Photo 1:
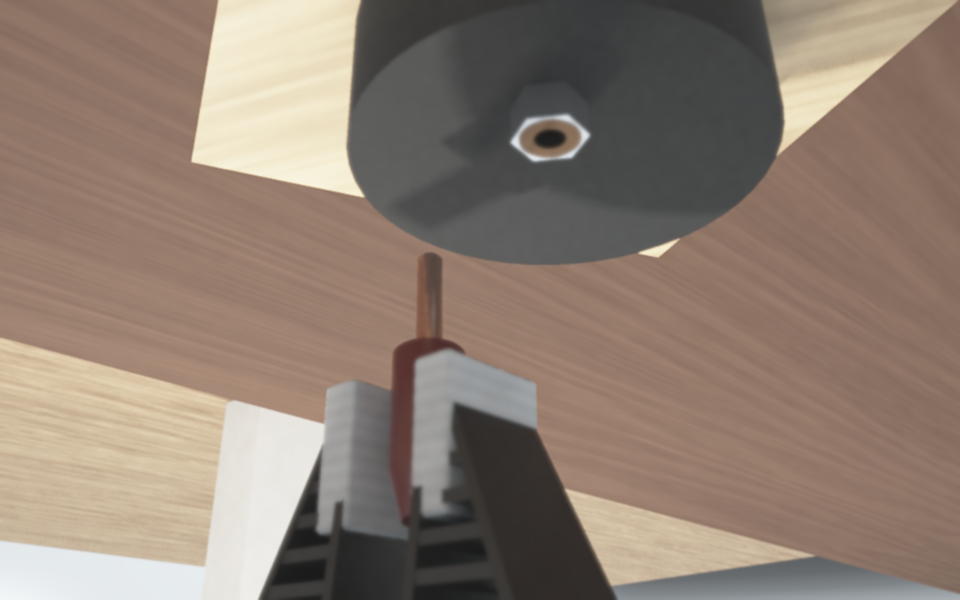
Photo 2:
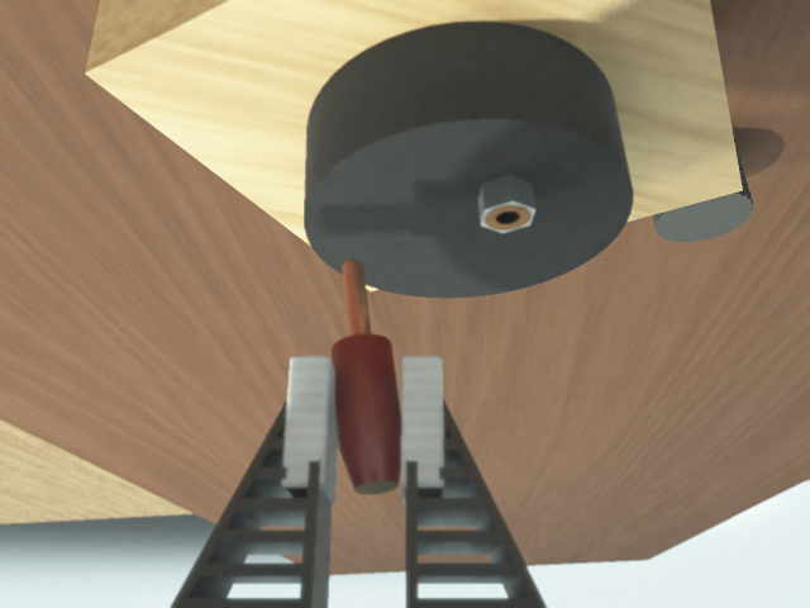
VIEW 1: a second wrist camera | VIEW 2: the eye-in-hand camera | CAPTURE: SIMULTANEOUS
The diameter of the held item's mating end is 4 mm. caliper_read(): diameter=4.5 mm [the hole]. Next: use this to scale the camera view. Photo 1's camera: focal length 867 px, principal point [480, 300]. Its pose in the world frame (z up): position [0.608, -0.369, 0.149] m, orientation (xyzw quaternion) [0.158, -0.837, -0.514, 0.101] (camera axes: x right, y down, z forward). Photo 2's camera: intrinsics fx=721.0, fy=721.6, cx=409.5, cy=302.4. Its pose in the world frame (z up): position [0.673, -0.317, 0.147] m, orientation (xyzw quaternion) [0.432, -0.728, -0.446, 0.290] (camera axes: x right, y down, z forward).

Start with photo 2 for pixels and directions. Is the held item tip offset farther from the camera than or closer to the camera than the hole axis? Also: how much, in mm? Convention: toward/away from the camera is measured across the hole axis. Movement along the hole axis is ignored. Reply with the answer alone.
Farther, 5.1 mm
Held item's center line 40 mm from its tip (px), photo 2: [374, 470]
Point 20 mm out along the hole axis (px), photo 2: [518, 316]
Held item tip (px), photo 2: [352, 263]
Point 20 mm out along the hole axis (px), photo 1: [557, 267]
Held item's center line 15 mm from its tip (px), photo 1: [429, 338]
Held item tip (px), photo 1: [430, 257]
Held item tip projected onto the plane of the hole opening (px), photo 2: [352, 241]
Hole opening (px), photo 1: [550, 138]
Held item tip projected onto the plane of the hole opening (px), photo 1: [430, 231]
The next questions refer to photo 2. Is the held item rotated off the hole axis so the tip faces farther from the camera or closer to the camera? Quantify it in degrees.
Farther, 4.2°
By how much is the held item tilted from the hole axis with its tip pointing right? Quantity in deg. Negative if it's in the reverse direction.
-5.4
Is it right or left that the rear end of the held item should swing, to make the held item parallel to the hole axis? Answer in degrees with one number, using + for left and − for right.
5.4
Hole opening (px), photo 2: [507, 217]
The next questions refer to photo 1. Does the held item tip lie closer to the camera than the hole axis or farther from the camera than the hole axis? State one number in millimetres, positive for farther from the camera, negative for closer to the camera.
23.8
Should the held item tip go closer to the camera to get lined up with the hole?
Yes
